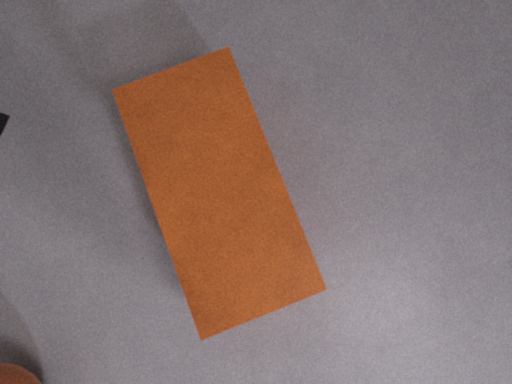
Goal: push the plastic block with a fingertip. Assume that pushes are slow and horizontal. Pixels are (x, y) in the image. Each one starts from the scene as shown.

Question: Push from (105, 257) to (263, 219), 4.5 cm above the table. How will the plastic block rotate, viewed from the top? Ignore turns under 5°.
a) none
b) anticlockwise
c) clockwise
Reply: b

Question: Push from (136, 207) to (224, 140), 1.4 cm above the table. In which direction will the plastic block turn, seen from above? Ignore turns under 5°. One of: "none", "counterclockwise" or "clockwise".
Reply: clockwise

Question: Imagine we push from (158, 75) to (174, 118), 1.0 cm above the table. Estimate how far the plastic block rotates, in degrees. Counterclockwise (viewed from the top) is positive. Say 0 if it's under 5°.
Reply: 0

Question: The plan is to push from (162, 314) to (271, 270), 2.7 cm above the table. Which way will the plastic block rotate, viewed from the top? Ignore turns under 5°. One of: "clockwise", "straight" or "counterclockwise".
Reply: counterclockwise

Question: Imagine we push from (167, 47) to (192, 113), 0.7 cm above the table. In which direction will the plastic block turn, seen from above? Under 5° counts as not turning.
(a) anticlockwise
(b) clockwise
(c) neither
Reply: c

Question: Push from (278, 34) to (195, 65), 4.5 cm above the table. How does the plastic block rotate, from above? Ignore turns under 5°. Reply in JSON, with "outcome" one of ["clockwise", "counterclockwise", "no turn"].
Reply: {"outcome": "counterclockwise"}

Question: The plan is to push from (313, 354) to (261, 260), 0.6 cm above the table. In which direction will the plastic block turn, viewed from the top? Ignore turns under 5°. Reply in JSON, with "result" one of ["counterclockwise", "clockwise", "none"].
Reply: {"result": "none"}

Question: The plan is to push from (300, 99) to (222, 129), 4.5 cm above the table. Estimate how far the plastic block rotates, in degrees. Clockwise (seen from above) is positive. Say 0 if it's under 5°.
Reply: -16

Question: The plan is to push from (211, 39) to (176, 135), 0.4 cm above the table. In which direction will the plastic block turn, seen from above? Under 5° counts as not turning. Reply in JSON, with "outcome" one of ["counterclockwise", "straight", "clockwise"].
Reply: {"outcome": "counterclockwise"}

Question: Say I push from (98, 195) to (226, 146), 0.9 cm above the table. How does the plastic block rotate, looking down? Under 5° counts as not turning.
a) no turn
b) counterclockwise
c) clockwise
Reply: c

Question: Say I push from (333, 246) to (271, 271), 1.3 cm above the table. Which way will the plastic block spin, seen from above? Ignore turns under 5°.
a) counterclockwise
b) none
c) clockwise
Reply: c

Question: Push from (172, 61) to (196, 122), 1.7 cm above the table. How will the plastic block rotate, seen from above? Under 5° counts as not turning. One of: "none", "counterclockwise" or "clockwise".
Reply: none
